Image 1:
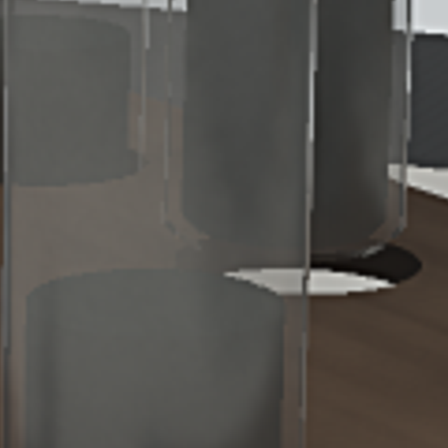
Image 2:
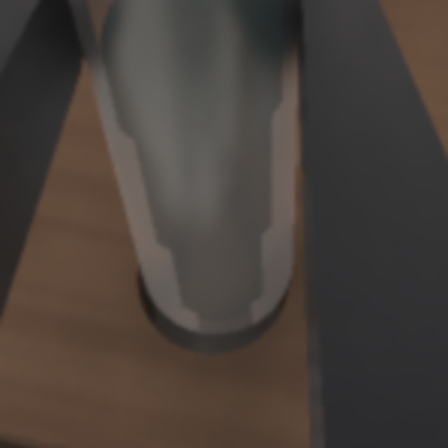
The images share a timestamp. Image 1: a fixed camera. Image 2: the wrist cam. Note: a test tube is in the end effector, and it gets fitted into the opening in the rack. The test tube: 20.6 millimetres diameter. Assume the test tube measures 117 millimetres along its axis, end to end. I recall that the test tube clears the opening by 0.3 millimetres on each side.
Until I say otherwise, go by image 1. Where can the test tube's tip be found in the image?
(283, 232)
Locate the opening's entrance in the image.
(297, 260)
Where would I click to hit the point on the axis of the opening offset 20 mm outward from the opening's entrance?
(303, 30)
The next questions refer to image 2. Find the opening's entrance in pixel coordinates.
(213, 275)
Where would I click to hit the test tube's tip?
(217, 260)
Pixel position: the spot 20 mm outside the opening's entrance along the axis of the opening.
(210, 226)
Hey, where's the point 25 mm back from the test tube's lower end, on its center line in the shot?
(209, 192)
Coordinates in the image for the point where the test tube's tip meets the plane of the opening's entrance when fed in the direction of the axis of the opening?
(218, 265)
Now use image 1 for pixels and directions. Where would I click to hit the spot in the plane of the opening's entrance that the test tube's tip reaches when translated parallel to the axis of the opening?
(282, 261)
